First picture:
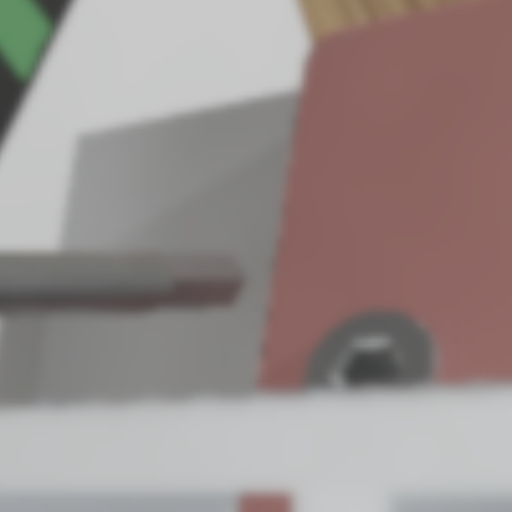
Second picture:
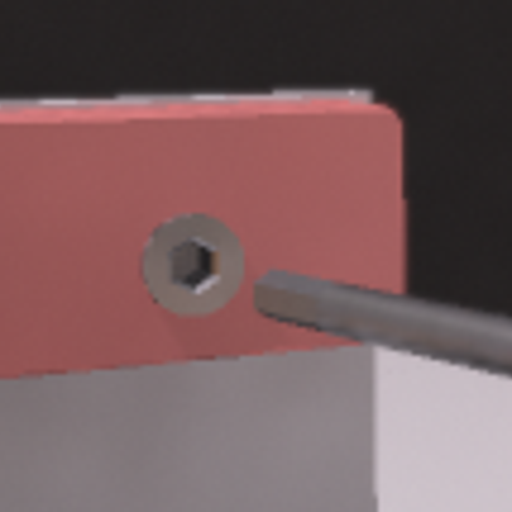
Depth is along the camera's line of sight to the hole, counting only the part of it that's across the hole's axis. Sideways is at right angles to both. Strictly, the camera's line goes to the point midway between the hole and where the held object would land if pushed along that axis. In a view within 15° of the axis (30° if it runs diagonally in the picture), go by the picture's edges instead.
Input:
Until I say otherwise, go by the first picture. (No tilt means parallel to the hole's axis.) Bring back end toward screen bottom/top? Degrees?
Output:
Toward screen top, 18°
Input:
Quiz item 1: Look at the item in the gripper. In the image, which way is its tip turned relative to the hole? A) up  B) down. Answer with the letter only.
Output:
A
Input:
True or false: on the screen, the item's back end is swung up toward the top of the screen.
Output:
False
